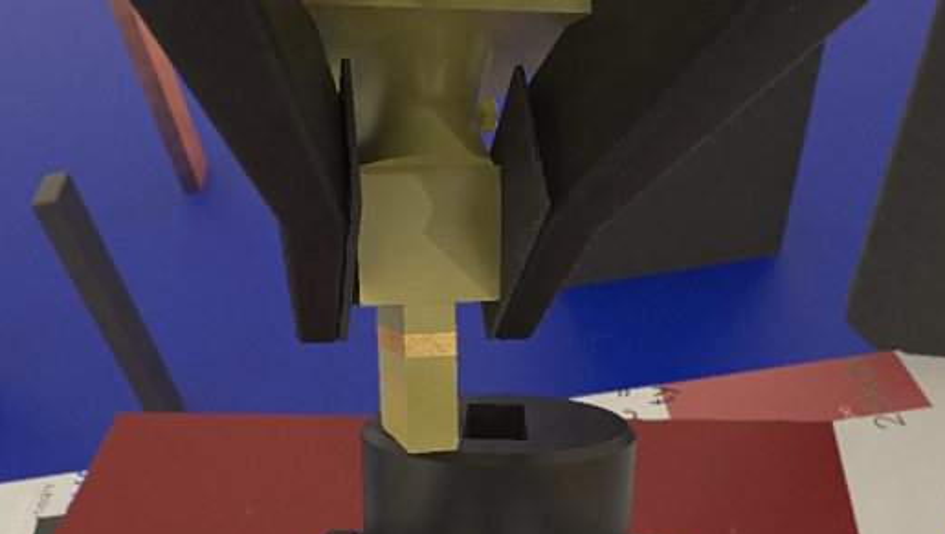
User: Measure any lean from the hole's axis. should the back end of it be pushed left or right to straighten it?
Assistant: right
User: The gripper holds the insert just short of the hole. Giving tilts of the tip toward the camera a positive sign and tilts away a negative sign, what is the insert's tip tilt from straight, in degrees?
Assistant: +4°
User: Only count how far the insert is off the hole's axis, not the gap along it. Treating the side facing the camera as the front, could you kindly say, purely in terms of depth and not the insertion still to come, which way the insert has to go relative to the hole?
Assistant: Toward the back
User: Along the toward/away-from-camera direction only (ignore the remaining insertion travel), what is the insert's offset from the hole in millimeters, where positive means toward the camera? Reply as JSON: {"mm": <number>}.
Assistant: {"mm": 15.2}
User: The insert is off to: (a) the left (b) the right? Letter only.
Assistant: a
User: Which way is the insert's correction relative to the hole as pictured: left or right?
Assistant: Right
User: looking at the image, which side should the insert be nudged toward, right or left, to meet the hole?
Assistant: right
